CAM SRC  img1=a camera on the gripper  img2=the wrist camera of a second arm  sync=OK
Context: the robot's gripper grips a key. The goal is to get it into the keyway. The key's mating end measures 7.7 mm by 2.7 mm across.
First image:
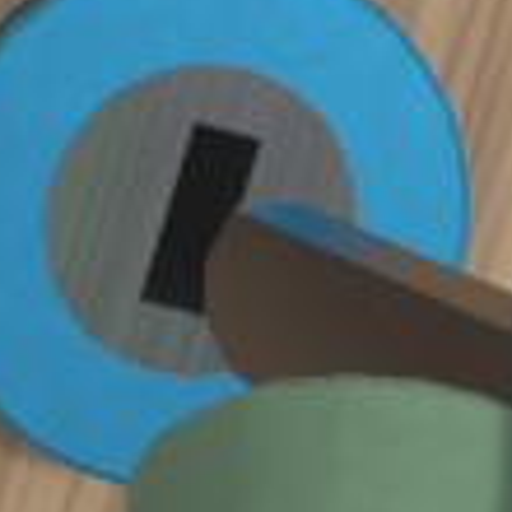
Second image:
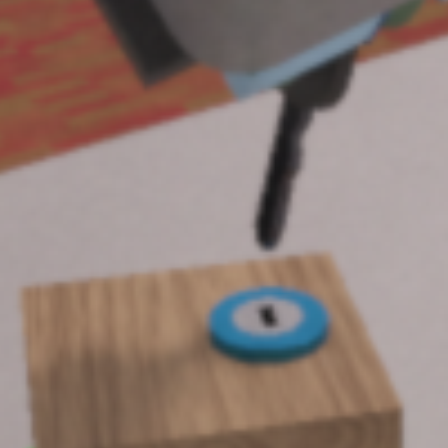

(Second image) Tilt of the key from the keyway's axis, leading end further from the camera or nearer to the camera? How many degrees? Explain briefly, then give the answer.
If it were straight, the key would be seen about 62° from end-on
It's seen about 69° from end-on
Its tail end leans 69 - 62 = 7° further from the camera, so its leading end points nearer to the camera
Answer: nearer, 7 degrees

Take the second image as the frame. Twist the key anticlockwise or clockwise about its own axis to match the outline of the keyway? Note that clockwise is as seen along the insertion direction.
clockwise

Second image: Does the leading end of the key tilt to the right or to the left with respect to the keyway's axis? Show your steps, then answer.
Leading end at (265, 247)
30 mm back along its center line: (300, 98)
If it were straight, that would be at (260, 101)
The difference has a component of 39.9 px to the right
At about 5.49 px/mm, that's 39.9 / 5.49 = 7.3 mm
Its tail end leans asin(7.3 / 30) = 14° that way, so its leading end points to the left
Answer: left
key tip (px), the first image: (237, 288)
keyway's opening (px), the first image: (200, 219)
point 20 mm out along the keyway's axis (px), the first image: (249, 310)
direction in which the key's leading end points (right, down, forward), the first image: [-0.50, 0.01, 0.87]
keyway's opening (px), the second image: (267, 316)
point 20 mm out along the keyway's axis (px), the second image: (264, 225)
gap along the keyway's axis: 15.4 mm
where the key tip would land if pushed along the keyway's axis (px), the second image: (268, 316)
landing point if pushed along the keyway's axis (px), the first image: (200, 220)
